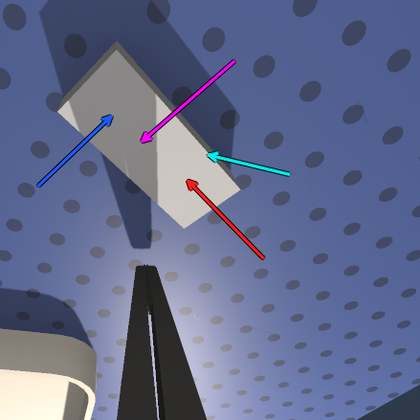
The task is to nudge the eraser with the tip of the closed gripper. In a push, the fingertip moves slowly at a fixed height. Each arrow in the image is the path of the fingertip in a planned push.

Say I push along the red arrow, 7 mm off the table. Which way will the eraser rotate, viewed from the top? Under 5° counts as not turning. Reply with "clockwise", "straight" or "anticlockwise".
straight
